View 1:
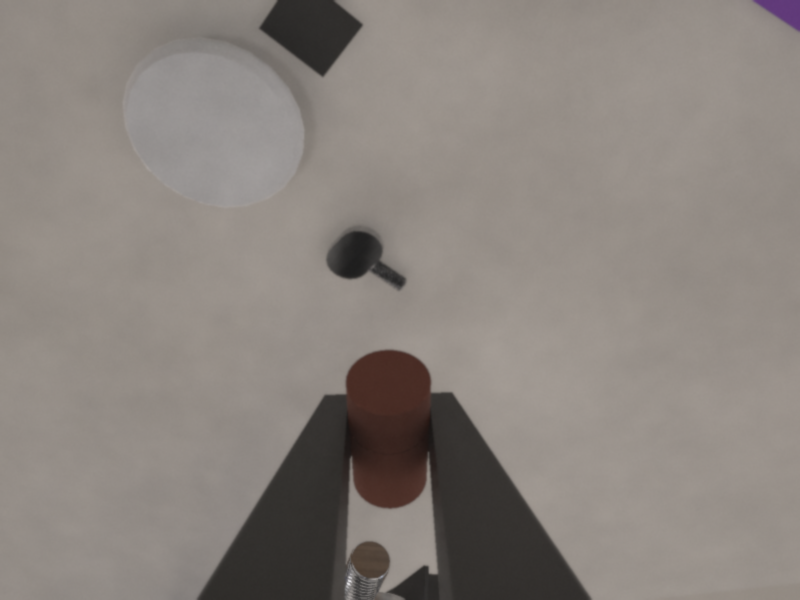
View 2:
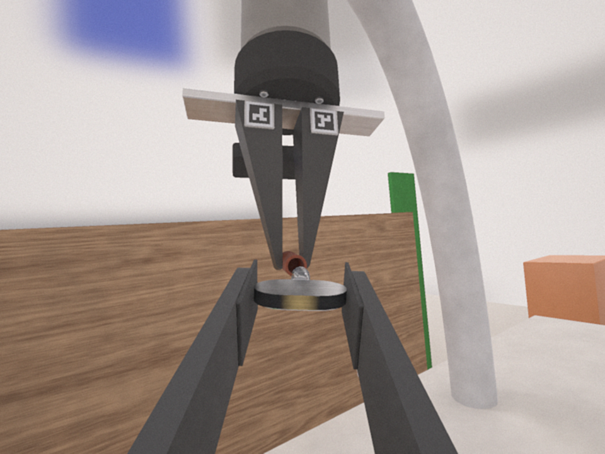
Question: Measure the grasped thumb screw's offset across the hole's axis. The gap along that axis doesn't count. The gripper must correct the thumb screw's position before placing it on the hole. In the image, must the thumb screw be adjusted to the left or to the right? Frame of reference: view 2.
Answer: To the right
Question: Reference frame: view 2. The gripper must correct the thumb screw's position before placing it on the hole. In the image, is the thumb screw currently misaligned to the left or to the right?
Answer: To the left
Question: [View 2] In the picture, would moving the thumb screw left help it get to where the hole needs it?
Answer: No
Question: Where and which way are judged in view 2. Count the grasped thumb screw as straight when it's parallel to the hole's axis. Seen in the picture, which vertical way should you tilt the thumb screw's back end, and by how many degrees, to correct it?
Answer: Up, 2°
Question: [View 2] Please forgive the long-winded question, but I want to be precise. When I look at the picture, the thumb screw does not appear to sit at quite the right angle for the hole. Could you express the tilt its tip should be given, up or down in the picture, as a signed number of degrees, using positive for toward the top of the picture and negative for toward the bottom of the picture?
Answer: -2°
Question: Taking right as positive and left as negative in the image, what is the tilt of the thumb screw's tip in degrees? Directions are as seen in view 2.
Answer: 13°
